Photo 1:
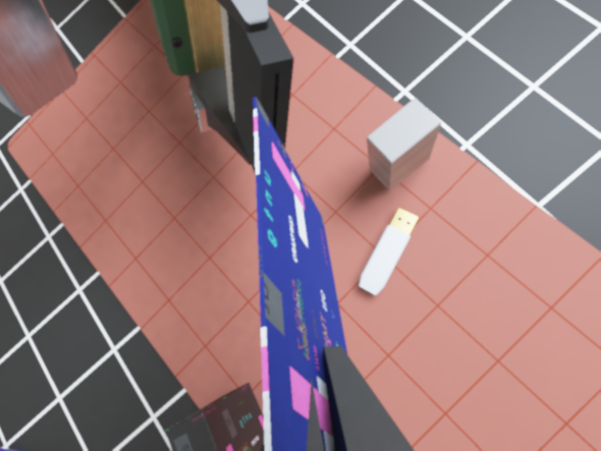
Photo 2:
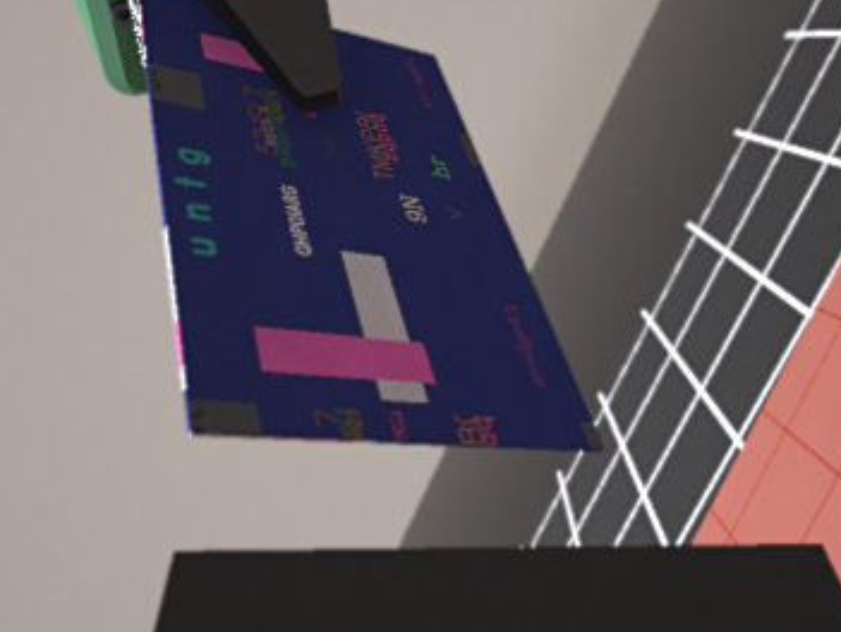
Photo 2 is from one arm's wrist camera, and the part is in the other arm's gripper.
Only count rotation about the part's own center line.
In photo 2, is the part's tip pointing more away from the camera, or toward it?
toward
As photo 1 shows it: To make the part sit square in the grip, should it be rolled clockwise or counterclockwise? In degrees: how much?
clockwise, 23 degrees
